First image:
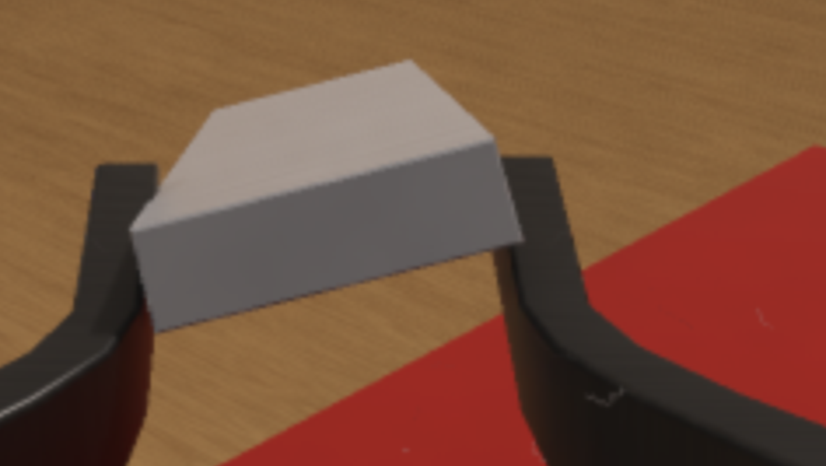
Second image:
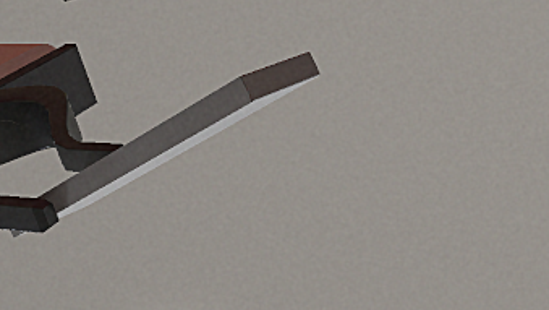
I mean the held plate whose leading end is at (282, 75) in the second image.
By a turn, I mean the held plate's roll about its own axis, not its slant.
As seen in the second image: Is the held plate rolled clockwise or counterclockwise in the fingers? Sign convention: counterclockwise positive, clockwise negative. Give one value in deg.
-13

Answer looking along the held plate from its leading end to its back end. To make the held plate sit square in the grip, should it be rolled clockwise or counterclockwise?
counterclockwise

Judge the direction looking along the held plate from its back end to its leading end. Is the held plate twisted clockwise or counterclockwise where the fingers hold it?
counterclockwise
